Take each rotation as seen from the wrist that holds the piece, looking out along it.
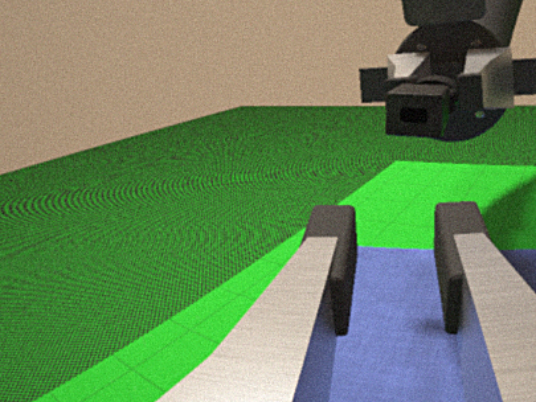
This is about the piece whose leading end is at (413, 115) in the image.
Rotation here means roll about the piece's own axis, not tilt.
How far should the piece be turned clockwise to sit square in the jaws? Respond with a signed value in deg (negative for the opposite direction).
5
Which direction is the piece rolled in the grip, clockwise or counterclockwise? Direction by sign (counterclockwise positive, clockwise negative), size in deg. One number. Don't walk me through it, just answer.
5
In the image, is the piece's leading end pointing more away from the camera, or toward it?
Toward
